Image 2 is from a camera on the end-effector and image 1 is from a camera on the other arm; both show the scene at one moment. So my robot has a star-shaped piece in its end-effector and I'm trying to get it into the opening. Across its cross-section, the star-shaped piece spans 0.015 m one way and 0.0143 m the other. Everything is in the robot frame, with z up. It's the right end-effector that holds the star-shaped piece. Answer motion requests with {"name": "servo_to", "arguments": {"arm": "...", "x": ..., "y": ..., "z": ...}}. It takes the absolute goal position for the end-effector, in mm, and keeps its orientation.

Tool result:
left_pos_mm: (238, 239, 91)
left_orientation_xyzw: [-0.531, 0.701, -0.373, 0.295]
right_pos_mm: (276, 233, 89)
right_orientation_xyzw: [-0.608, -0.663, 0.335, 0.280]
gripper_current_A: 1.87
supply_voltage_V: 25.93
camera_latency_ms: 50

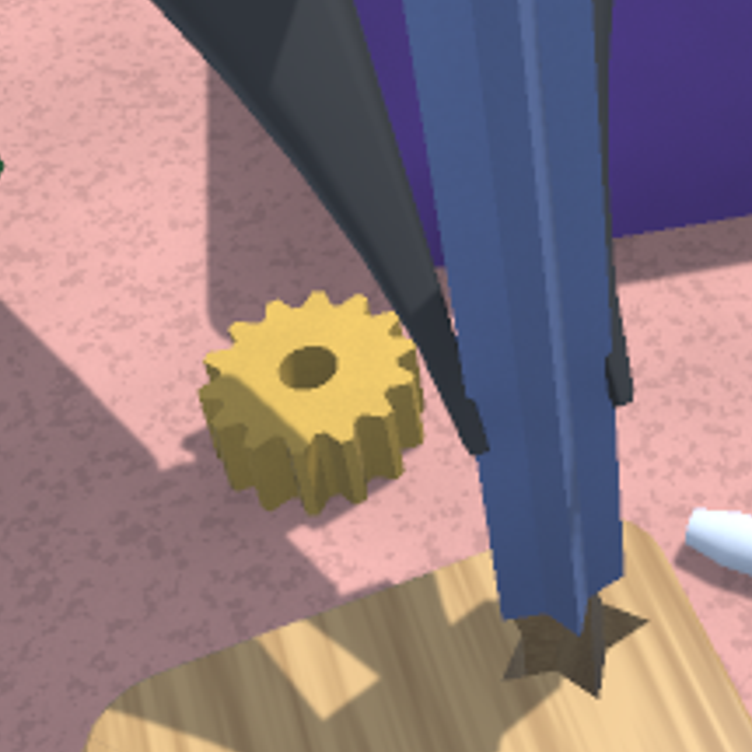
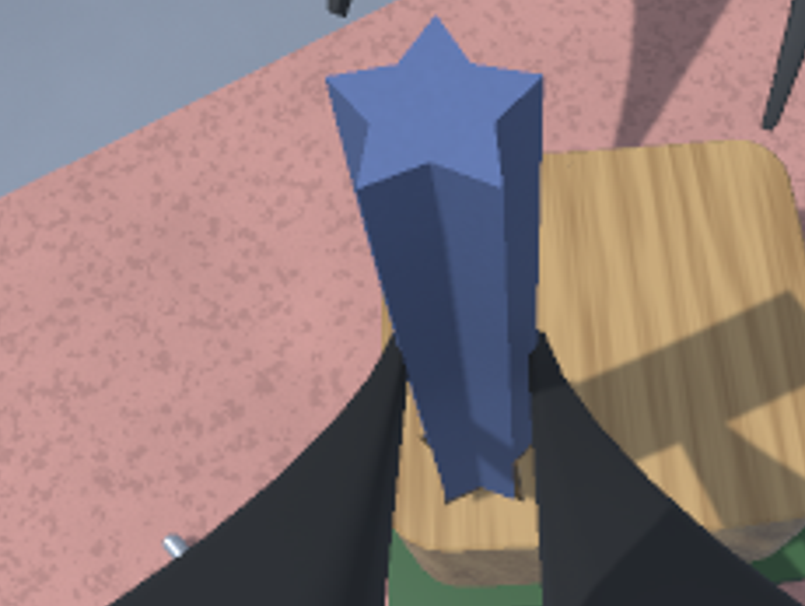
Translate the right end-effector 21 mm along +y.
{"name": "servo_to", "arguments": {"arm": "right", "x": 276, "y": 254, "z": 89}}
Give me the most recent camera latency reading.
50 ms
